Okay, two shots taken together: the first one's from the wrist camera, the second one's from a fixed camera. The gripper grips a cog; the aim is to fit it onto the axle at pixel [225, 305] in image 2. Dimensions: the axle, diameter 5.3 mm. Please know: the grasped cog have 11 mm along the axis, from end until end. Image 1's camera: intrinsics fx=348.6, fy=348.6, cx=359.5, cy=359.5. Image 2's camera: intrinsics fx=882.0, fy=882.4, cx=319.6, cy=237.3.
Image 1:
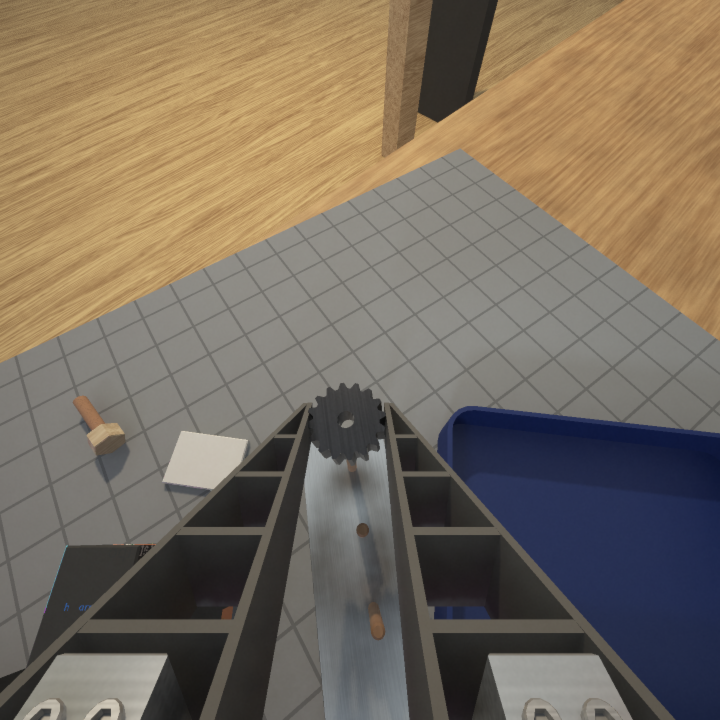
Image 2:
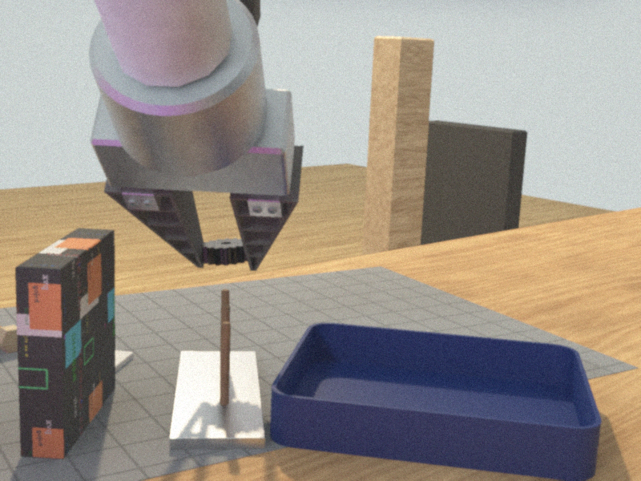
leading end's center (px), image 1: [349, 427]
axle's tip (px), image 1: [362, 529]
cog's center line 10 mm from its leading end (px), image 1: [346, 420]
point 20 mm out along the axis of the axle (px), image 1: [363, 528]
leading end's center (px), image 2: [227, 260]
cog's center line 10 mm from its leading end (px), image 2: [226, 244]
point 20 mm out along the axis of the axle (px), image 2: [226, 272]
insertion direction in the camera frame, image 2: [-0.04, 0.98, 0.21]
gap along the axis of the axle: 1.85 cm
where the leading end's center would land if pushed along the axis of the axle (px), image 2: [226, 288]
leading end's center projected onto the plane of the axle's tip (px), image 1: [350, 438]

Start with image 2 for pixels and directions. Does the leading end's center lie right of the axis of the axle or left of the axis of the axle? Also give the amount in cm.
0.02 cm right

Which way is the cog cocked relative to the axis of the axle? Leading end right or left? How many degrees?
5° right

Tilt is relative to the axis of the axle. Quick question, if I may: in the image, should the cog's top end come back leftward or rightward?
It should come back 5° rightward.

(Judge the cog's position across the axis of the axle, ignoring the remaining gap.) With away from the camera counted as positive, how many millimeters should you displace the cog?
-38.1 mm

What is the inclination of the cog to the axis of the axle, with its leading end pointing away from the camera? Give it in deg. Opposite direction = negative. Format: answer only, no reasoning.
-1

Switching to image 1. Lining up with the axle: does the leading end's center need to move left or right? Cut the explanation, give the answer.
right

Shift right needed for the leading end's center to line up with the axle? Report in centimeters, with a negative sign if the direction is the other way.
0.56
